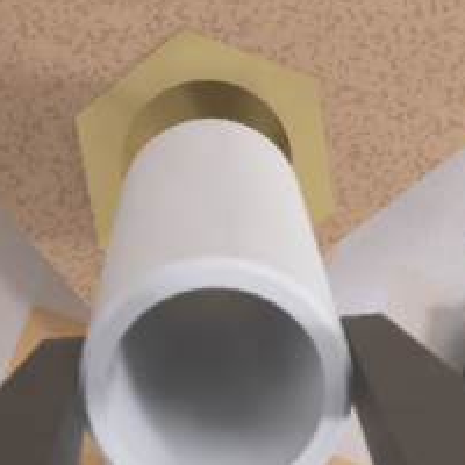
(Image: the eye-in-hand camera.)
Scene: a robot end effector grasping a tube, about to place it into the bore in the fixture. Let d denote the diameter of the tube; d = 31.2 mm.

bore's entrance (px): [206, 164]
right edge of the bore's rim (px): [291, 164]
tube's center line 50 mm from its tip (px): [213, 306]
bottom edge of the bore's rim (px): [205, 246]
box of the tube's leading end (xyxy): [120, 118, 300, 292]
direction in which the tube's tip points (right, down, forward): [0.02, -0.22, 0.98]
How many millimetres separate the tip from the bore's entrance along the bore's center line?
Can't tell exactly when looking along the axis: about 6 to 31 mm. A side view would help.
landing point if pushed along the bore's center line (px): [206, 171]
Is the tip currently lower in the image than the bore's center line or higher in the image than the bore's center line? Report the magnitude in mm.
lower, 1.4 mm
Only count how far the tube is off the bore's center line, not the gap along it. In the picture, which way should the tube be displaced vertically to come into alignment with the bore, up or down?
Up
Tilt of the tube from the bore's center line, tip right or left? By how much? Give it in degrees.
right, 1°
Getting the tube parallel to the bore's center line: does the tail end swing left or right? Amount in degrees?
right, 1°
